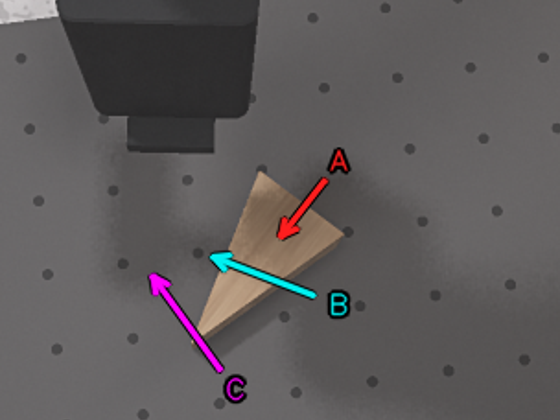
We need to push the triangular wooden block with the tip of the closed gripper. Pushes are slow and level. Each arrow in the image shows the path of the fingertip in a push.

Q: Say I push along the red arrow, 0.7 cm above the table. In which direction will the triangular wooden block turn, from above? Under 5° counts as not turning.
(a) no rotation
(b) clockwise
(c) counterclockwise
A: a
